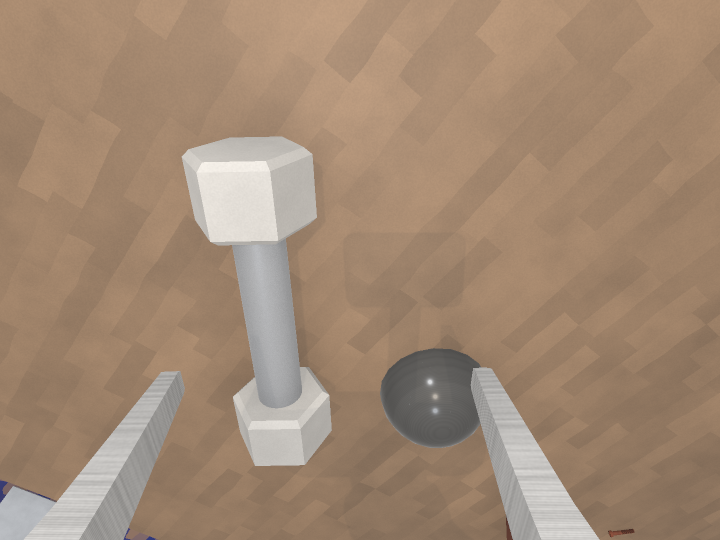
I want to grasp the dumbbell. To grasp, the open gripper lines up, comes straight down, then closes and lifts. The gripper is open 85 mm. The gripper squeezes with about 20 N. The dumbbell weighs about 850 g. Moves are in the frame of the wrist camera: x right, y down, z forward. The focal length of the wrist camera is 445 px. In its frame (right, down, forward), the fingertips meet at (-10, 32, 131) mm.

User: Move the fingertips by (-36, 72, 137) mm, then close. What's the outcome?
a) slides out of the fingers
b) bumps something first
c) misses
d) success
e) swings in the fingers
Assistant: c
